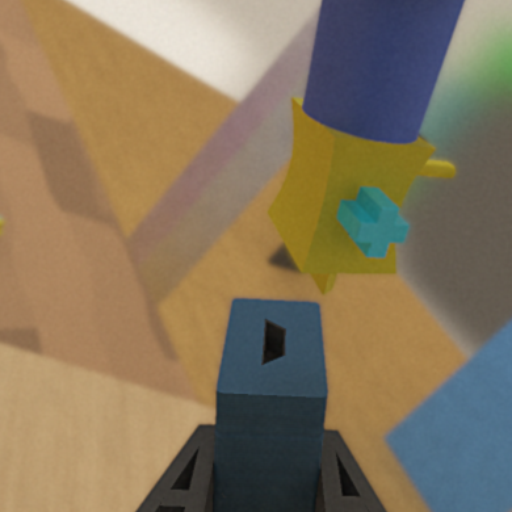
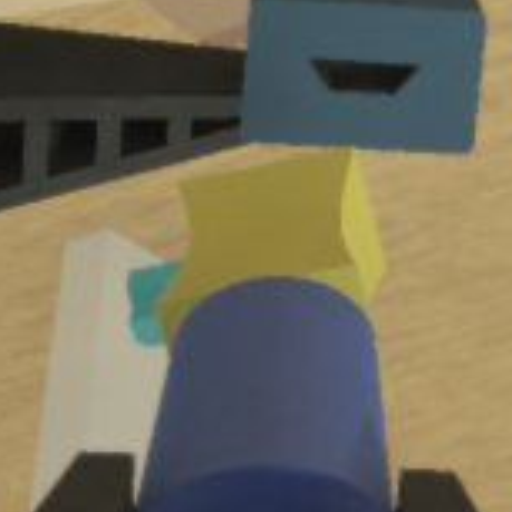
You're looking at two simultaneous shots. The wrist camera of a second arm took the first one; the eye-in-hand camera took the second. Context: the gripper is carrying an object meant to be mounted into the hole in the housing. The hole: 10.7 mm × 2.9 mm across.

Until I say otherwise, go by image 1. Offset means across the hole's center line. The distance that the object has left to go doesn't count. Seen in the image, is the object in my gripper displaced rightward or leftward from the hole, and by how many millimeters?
Rightward, 5.4 mm
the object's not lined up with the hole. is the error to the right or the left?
to the right
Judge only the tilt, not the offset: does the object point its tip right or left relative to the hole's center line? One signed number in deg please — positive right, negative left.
-7.9
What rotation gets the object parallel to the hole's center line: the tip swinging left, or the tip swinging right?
Right
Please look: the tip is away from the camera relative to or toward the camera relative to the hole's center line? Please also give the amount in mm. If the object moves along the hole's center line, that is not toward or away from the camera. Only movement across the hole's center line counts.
Toward, 6.9 mm
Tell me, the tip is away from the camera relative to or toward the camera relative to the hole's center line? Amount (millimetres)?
Toward, 6.9 mm
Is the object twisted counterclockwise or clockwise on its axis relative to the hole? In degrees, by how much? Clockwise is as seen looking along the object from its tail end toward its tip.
Counterclockwise, 17.6 deg
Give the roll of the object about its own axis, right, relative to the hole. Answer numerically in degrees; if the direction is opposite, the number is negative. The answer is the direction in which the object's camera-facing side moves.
+17.6
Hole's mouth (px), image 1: (274, 340)
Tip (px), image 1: (318, 278)
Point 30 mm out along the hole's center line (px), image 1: (287, 151)
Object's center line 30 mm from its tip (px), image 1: (378, 47)
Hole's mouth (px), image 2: (363, 77)
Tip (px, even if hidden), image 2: (285, 189)
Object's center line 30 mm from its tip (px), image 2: (268, 438)
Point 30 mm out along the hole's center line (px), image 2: (382, 217)
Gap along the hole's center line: 15.3 mm
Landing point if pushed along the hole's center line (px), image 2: (286, 121)
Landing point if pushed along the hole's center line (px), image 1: (309, 374)
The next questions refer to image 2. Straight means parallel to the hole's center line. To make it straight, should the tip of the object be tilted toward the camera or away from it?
The tip should be tilted 7.6° away from the camera.
